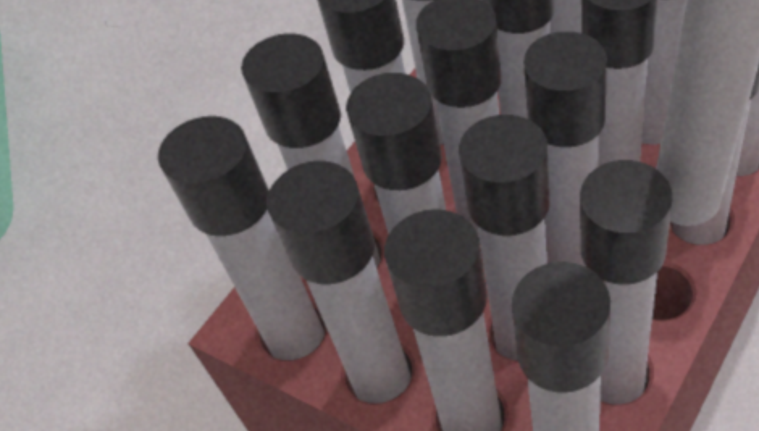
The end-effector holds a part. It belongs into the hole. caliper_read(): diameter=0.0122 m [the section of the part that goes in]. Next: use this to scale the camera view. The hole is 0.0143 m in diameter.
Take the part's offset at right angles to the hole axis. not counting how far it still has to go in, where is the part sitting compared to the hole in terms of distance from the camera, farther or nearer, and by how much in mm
nearer, 8 mm

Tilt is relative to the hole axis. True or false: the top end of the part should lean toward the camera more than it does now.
True

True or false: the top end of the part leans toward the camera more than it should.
False

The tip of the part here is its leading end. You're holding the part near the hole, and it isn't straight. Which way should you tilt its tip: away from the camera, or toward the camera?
away

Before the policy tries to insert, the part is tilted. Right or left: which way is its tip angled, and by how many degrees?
Left, 3 degrees

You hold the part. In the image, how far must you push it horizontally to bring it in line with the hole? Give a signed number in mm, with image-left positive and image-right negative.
+3 mm
